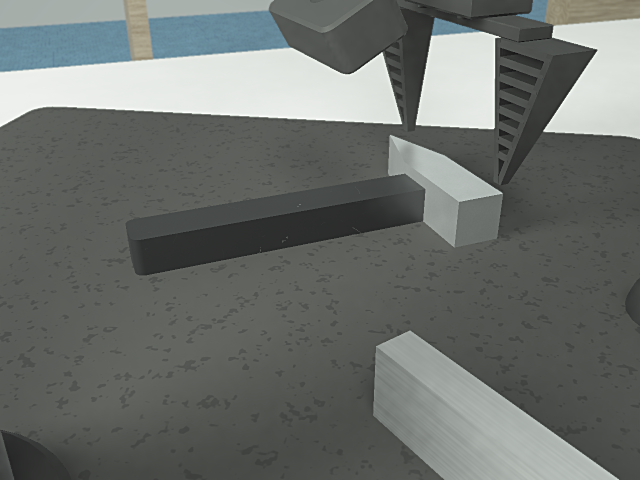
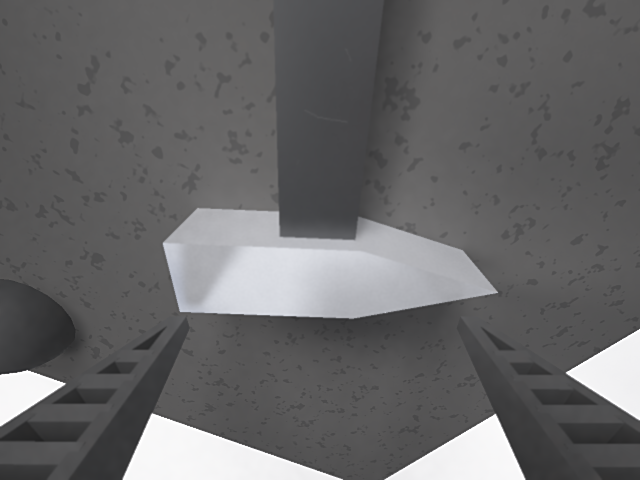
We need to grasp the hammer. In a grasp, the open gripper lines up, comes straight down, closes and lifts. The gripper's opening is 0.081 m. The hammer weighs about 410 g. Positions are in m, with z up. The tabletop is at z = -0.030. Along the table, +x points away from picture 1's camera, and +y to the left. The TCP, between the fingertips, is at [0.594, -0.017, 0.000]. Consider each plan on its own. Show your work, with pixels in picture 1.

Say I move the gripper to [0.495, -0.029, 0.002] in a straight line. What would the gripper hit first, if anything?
Path of the gripper's tip: [450, 153] to [522, 235]
Height above the table: 0.030 m to 0.032 m
Nothing is in the way.
Answer: Nothing

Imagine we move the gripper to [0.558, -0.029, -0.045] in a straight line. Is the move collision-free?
Path of the gripper's tip: [450, 153] to [478, 259]
Height above the table: 0.030 m to -0.015 m
After 0.007 m, a finger hits the hammer at [502, 194].
Answer: No
